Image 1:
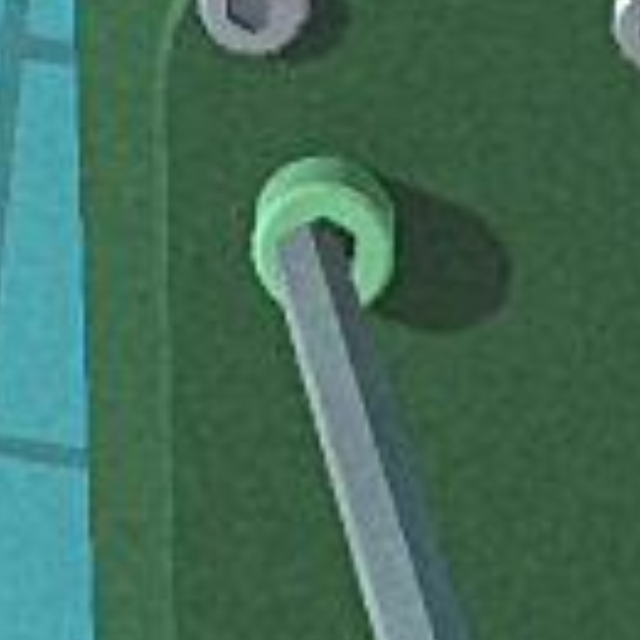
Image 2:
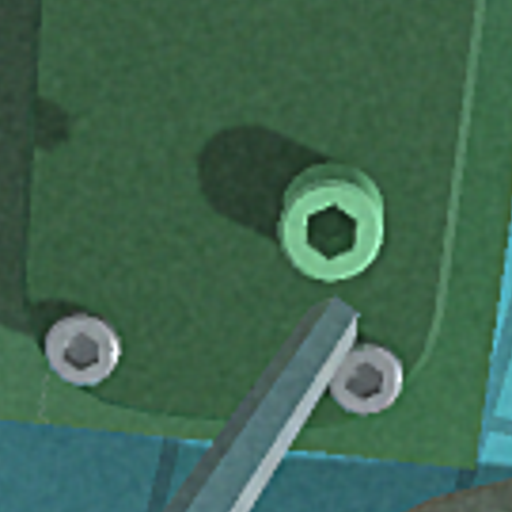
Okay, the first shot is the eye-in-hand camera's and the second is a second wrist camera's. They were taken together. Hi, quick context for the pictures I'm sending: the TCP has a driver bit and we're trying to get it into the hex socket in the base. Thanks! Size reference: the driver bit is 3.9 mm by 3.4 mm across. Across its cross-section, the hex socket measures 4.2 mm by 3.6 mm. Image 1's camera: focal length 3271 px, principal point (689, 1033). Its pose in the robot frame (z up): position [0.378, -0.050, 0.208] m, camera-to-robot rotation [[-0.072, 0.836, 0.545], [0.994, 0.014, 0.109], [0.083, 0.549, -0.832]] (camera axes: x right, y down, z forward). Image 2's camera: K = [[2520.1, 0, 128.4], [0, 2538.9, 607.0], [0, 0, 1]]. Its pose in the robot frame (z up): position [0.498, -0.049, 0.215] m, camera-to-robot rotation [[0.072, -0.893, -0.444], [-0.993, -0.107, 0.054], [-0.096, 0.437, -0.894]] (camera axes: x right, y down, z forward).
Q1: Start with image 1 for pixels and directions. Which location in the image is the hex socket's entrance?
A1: (324, 254)
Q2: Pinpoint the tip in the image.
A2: (307, 254)
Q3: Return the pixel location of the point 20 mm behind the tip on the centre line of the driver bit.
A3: (362, 441)
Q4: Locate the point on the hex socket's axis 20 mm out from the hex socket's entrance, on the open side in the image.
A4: (320, 396)
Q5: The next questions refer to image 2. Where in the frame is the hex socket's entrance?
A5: (330, 232)
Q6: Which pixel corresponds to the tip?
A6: (333, 322)
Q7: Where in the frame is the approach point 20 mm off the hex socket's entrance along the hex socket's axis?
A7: (322, 323)
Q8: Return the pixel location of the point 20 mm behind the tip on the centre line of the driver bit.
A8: (284, 395)
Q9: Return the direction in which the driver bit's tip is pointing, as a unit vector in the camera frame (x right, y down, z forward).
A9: [0.23, -0.34, 0.91]
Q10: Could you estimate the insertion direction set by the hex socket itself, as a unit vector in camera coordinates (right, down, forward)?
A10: [0.10, -0.44, 0.89]
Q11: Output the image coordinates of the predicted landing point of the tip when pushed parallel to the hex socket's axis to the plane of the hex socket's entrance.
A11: (336, 278)
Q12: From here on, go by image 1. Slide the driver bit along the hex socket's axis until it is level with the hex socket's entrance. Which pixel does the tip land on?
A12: (309, 191)
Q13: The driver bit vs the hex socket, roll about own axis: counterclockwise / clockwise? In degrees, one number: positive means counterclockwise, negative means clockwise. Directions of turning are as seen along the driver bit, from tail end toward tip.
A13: +1
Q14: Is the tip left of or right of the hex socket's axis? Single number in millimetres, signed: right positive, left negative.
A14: -1
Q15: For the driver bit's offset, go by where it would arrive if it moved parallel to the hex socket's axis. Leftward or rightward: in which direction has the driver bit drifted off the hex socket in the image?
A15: Leftward
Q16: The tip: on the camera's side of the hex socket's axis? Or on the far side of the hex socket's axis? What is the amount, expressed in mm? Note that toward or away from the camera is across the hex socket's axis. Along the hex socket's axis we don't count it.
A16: 3 mm to the camera's side
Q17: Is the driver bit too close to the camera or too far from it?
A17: Too close
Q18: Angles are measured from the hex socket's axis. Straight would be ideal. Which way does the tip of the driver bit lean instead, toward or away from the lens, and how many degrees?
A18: Toward the lens, 5°
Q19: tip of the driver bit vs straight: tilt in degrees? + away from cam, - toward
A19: -5°
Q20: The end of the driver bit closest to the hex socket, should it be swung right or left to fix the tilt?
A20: It should be swung right.
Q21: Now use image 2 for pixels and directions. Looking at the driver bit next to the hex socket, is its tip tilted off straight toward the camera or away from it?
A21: Its tip is tilted off away from the camera.
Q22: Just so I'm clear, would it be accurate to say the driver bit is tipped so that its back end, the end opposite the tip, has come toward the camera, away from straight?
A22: Yes
